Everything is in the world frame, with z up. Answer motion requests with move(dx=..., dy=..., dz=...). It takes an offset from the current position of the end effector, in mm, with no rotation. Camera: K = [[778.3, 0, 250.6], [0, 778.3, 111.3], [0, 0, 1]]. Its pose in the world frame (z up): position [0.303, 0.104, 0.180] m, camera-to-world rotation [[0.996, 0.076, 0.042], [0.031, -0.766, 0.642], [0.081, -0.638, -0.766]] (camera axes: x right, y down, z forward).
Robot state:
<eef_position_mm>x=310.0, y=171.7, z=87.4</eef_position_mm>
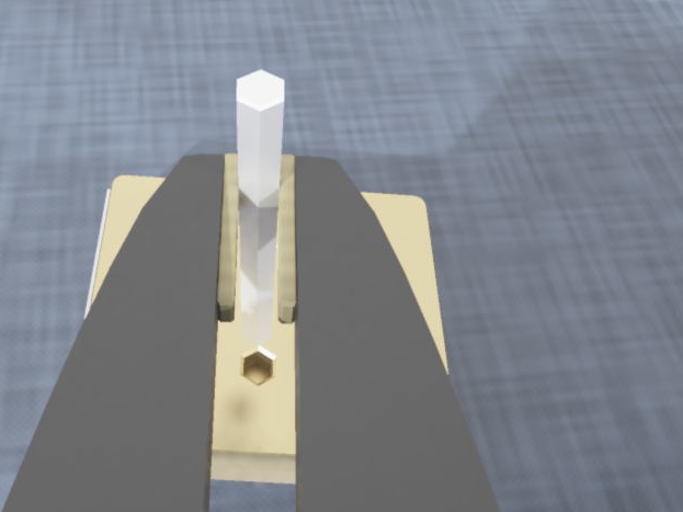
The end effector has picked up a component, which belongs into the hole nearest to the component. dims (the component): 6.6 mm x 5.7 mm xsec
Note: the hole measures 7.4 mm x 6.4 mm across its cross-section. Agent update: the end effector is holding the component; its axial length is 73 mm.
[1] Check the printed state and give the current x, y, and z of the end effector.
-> x=310.0, y=171.7, z=87.4
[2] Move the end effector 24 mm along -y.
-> move(dx=0.0, dy=-24.0, dz=0.0)
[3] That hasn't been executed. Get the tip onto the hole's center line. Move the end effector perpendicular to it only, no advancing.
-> move(dx=2.2, dy=1.7, dz=0.0)
